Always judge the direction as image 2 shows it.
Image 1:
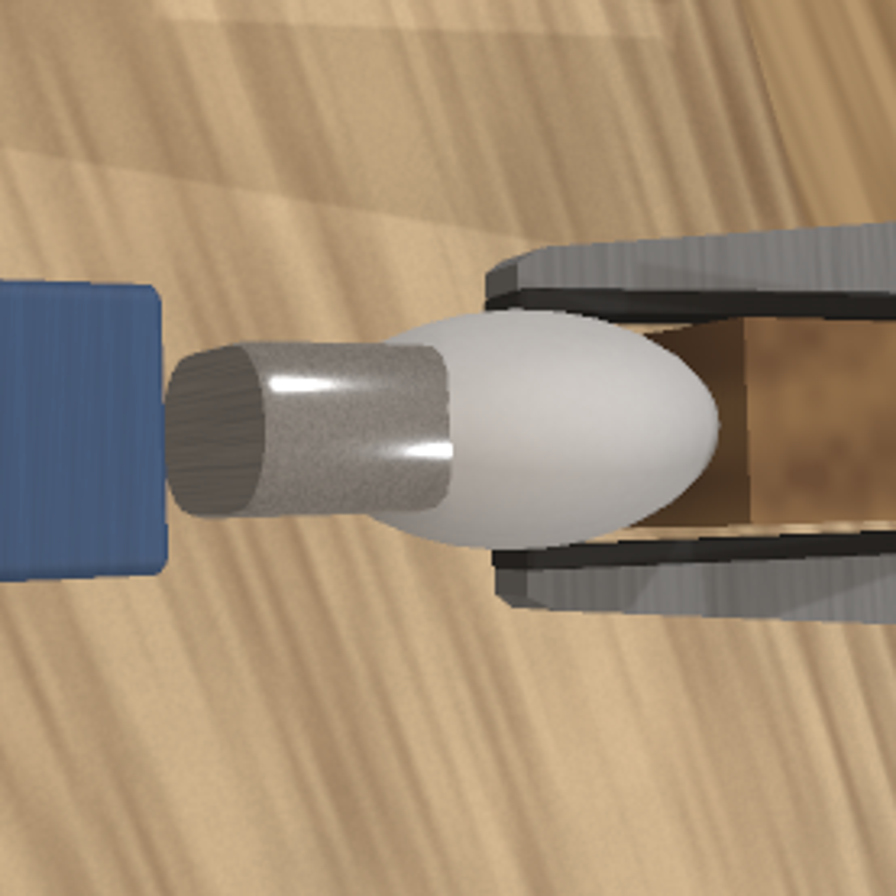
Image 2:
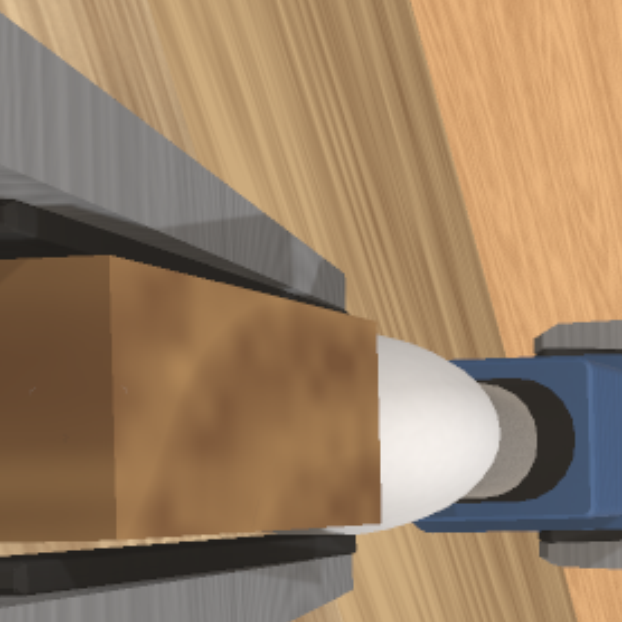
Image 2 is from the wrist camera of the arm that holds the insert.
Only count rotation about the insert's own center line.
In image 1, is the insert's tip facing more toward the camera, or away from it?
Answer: toward
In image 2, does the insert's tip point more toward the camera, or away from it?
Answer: away
